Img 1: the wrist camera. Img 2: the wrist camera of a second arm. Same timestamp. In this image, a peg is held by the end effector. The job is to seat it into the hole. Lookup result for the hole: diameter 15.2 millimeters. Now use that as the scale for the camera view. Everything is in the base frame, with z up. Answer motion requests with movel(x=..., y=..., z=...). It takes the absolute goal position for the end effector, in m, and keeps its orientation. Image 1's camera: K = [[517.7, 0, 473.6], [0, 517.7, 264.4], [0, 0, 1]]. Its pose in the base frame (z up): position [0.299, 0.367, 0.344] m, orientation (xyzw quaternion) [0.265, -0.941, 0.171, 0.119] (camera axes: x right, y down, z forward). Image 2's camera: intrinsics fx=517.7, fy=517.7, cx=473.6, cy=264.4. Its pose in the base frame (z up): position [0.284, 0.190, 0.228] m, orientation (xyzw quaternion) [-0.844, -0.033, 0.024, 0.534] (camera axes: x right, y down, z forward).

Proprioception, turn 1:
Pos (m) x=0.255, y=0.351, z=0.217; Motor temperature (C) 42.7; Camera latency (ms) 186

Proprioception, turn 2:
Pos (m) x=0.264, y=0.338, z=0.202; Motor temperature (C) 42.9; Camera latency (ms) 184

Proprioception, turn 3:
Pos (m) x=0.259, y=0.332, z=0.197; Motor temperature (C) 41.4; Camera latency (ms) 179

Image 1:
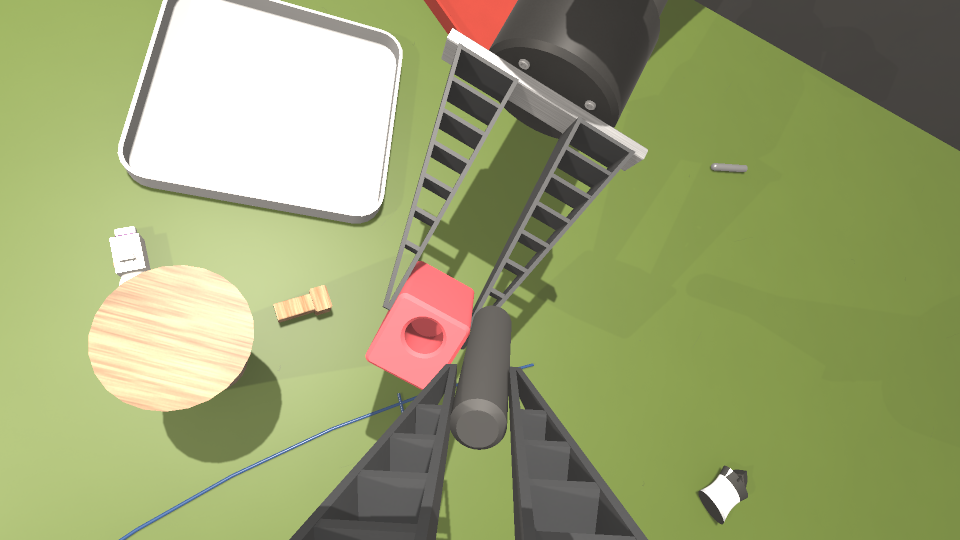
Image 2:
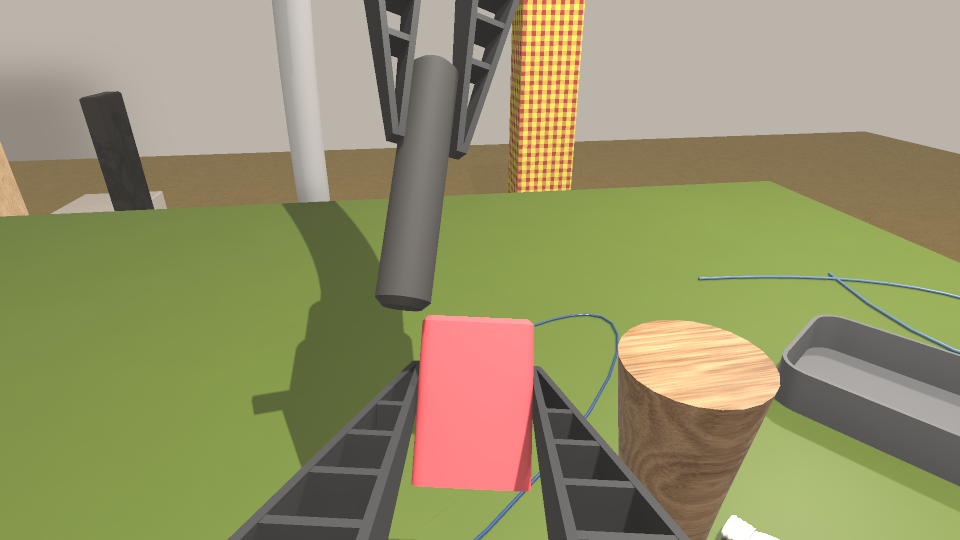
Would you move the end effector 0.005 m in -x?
movel(x=0.254, y=0.332, z=0.197)
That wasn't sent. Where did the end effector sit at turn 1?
x=0.255, y=0.351, z=0.217
